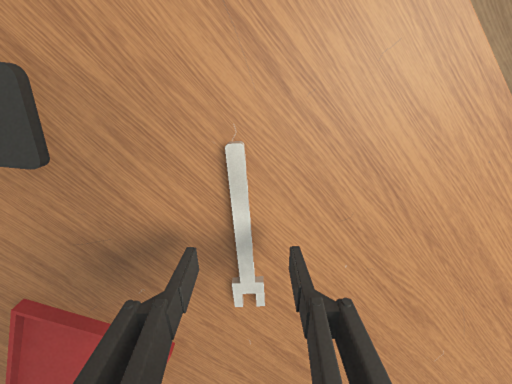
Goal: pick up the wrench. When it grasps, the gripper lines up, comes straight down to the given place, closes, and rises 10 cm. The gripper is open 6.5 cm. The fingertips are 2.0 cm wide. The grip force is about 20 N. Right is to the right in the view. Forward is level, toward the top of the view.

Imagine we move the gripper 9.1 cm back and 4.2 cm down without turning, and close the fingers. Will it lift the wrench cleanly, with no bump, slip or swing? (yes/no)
yes
